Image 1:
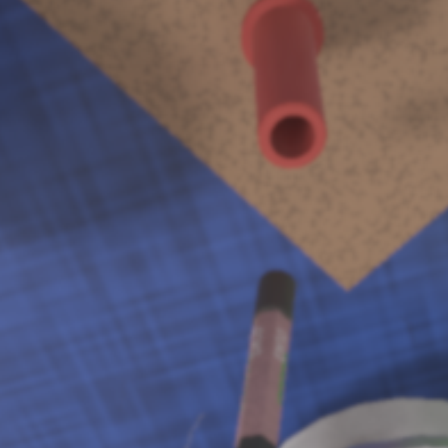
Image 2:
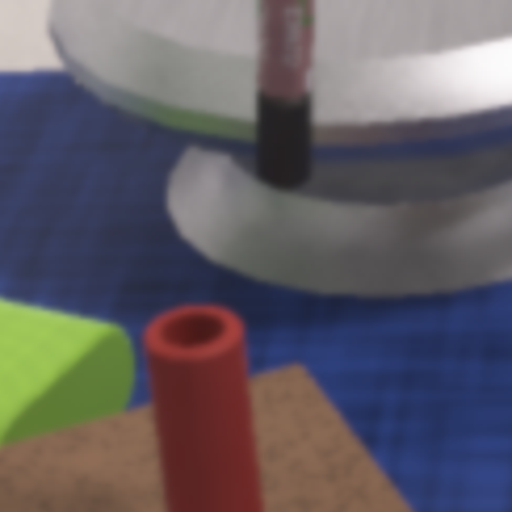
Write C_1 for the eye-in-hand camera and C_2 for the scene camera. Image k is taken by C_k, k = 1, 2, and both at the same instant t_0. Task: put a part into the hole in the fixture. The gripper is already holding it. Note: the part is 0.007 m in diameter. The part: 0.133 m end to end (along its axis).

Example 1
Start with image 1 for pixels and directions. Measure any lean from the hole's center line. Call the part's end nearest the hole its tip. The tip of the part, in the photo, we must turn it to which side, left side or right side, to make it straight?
left
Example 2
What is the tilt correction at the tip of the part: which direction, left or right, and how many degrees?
Left, 7°
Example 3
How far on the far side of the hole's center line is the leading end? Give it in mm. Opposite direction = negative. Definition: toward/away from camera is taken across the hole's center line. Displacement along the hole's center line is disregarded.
22.7
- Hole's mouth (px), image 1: (292, 137)
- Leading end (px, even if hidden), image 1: (277, 283)
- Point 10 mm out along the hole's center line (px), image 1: (295, 167)
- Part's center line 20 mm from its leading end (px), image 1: (268, 349)
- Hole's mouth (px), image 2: (192, 330)
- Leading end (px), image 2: (284, 180)
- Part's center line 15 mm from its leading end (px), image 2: (285, 72)
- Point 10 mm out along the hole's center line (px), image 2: (183, 255)
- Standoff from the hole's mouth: 8.4 mm
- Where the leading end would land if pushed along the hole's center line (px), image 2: (291, 240)
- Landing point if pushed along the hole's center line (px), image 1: (275, 257)
